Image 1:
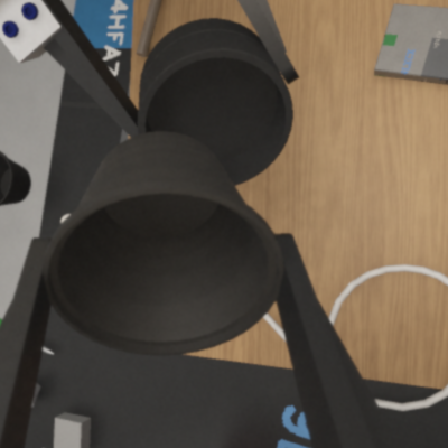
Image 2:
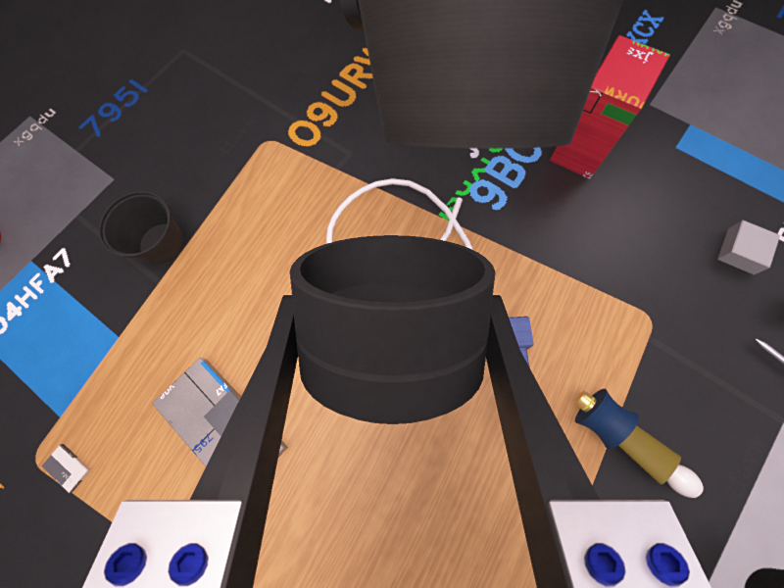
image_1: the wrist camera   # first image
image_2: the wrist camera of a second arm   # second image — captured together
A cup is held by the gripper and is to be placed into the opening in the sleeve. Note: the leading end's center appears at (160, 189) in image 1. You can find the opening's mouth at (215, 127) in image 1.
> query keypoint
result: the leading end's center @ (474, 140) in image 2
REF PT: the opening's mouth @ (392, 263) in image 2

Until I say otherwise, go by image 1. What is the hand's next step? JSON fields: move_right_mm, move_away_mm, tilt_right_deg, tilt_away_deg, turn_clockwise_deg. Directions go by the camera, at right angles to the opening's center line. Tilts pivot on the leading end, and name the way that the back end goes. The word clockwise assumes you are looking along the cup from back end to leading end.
{"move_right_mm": 15.6, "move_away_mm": -1.1, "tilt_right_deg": 0, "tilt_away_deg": -1, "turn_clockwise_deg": 0}
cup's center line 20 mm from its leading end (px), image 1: (162, 245)
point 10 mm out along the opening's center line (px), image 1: (218, 145)
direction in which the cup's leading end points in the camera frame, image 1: [-0.02, -0.66, 0.75]
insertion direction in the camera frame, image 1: [-0.01, -0.65, 0.76]
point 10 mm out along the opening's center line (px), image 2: (392, 217)
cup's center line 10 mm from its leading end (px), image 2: (479, 76)
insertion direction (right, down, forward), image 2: [0.00, 0.91, 0.41]
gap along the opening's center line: 25 mm
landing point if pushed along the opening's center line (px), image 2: (463, 275)
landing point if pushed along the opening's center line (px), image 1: (159, 137)
